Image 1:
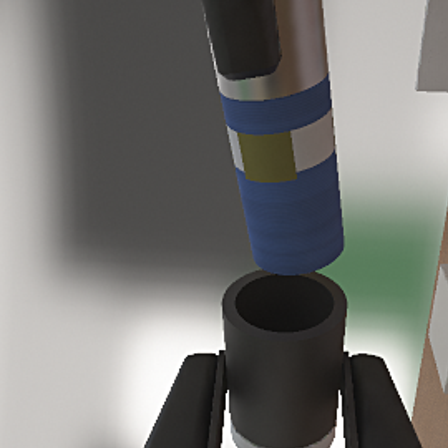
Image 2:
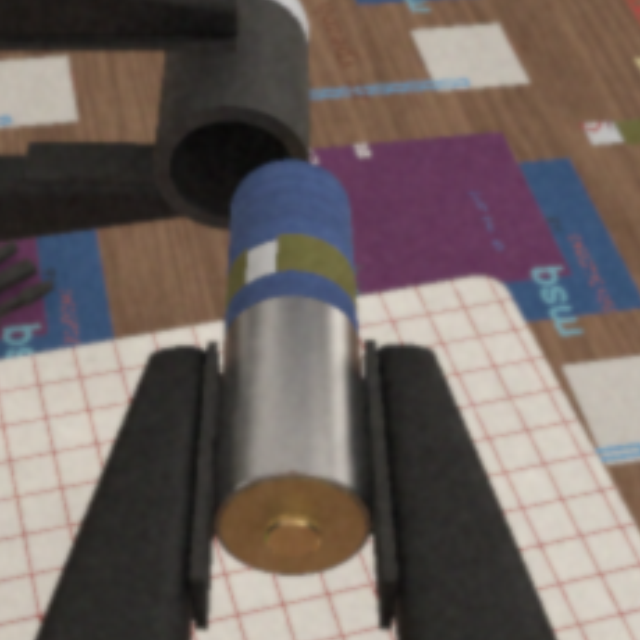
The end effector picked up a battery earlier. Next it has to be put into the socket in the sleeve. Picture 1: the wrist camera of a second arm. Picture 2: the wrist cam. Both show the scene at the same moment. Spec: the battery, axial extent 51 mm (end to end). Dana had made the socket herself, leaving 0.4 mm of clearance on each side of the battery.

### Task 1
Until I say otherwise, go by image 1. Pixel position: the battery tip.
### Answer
[298, 250]
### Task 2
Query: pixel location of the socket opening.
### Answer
[284, 301]
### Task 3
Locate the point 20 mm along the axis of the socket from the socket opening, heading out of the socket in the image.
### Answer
[285, 177]
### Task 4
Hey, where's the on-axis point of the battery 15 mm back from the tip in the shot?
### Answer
[285, 158]
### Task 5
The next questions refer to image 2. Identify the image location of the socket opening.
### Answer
[231, 171]
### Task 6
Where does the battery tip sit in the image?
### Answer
[290, 210]
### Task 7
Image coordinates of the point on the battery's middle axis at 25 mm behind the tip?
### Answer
[291, 346]
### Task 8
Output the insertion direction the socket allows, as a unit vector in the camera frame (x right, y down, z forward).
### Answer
[0.02, -0.81, 0.59]
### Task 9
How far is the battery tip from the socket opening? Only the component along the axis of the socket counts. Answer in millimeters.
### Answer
5 mm
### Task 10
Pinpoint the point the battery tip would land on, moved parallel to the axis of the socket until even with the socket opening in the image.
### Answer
[290, 185]
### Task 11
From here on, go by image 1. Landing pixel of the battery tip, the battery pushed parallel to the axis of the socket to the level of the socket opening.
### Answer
[298, 275]
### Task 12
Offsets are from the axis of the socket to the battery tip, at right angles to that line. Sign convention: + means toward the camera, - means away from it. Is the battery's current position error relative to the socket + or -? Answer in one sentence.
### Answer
The error is -.
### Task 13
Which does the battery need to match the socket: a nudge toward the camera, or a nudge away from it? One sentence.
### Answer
It needs a nudge toward the camera.
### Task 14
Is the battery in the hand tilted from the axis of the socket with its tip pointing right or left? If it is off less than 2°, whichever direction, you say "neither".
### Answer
right
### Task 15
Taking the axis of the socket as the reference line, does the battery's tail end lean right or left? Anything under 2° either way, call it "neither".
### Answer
left
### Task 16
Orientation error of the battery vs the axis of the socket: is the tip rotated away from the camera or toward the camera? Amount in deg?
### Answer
toward, 0.1°
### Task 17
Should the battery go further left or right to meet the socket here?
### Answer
left
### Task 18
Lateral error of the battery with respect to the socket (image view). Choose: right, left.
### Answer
Right
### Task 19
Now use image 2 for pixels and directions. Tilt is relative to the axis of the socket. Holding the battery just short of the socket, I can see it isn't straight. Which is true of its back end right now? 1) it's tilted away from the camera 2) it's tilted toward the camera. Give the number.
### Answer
2
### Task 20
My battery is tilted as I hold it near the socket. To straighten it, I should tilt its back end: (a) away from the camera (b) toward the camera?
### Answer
a
